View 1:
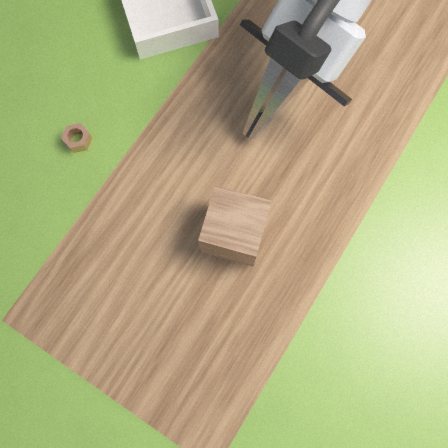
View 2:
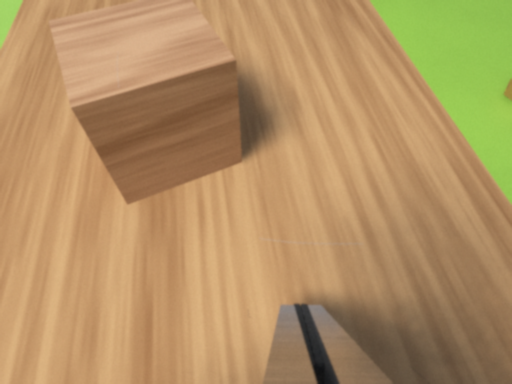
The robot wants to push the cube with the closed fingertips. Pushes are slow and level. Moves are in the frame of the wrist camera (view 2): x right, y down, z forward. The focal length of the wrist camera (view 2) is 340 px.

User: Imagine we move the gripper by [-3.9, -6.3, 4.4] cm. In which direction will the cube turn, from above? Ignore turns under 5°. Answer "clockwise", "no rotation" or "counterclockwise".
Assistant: counterclockwise
